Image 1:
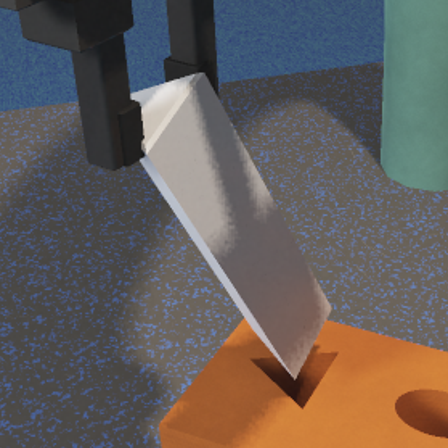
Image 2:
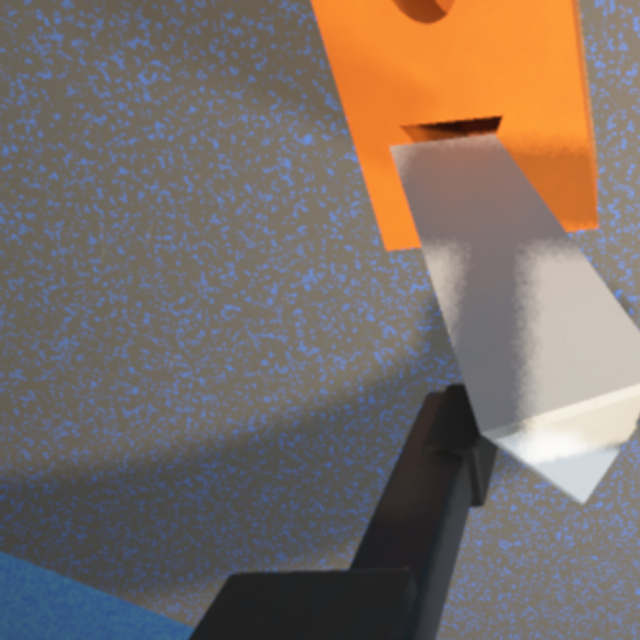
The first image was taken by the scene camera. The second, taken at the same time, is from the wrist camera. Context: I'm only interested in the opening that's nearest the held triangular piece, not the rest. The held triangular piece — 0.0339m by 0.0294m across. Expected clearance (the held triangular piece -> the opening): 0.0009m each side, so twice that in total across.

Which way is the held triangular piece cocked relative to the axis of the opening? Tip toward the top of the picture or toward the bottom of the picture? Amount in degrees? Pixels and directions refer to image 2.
up, 9°
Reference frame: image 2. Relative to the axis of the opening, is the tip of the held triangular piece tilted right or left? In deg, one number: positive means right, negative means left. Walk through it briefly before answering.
Tip at (447, 166)
50 mm back along its center line: (481, 236)
If it were straight, that would be at (402, 215)
The difference has a component of 71.0 px right
At about 3.78 px/mm, that's 71.0 / 3.78 = 18.8 mm
Its rear end leans asin(18.8 / 50) = 22° that way, so its tip points left
=> -22
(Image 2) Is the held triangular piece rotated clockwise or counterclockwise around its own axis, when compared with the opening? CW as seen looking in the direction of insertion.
clockwise
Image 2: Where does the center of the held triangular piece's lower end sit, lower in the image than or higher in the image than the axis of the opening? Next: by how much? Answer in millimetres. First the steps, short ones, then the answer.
Tip at (447, 166), opening at (458, 150)
Gap along the axis ≈ 15.8 mm
Pushed straight in, it lands at (456, 154)
Its miss has a component of 4.4 px toward the bottom of the picture
Scale that way ≈ 2.74 px/mm
Offset = 4.4 / 2.74 = 1.6 mm
=> lower, 1.6 mm
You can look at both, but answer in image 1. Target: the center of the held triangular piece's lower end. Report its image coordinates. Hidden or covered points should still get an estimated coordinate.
(293, 340)
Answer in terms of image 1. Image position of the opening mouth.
(297, 372)
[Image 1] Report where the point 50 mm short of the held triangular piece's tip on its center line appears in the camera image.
(246, 263)
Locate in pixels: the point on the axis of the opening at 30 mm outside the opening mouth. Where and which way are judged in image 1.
(296, 313)
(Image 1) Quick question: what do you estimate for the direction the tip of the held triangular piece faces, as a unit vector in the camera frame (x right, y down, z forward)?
[0.29, 0.59, 0.75]
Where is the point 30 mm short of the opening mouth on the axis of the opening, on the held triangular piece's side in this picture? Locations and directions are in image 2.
(438, 172)
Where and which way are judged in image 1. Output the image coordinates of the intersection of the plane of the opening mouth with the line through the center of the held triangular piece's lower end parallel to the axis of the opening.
(294, 370)
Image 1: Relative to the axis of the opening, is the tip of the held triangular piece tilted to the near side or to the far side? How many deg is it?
far side, 15°
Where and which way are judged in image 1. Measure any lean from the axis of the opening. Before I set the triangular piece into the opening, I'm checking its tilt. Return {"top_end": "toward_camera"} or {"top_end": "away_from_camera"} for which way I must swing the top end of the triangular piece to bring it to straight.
{"top_end": "away_from_camera"}
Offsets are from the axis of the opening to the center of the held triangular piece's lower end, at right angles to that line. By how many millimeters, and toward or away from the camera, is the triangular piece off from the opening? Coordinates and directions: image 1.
1.4 mm away from the camera.
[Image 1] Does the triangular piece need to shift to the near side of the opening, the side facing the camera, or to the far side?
near
